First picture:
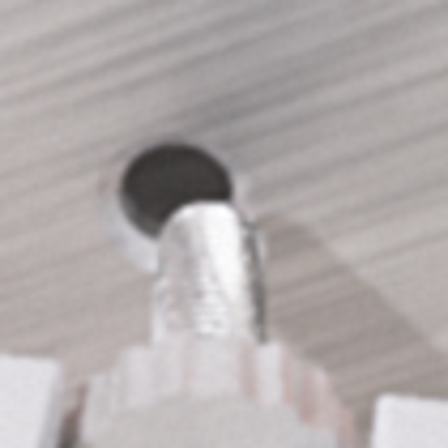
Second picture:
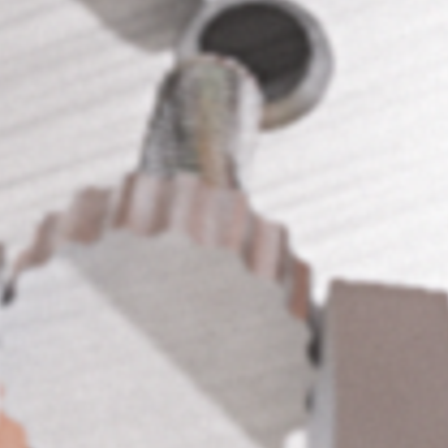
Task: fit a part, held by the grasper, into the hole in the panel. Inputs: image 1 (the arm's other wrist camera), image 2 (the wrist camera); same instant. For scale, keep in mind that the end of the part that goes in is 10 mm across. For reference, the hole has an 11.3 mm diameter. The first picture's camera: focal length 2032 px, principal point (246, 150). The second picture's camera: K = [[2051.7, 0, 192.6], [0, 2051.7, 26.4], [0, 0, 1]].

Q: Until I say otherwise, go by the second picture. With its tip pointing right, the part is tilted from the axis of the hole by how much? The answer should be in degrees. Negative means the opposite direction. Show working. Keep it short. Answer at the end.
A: Tip at (207, 102)
30 mm back along its center line: (170, 285)
If it were straight, that would be at (192, 288)
The difference has a component of 22.4 px left
At about 12.97 px/mm, that's 22.4 / 12.97 = 1.7 mm
Its back end leans asin(1.7 / 30) = 3° that way, so its tip points right
Answer: +3
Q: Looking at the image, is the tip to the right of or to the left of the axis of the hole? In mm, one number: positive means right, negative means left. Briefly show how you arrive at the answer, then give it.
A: Tip at (207, 102), hole at (253, 63)
Gap along the axis ≈ 8.0 mm
Pushed straight in, it lands at (211, 61)
Its miss has a component of 42.3 px left
Scale that way ≈ 10.68 px/mm
Offset = 42.3 / 10.68 = 4.0 mm
Answer: -4.0
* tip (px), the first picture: (211, 248)
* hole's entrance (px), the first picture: (175, 205)
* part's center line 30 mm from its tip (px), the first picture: (209, 438)
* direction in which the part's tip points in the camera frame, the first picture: [-0.01, -0.45, 0.89]
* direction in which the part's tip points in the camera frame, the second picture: [0.10, -0.44, 0.89]
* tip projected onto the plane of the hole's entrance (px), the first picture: (216, 207)
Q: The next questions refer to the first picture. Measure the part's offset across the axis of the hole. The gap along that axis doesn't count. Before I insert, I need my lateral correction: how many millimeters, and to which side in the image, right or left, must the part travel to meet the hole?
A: 3.9 mm, left
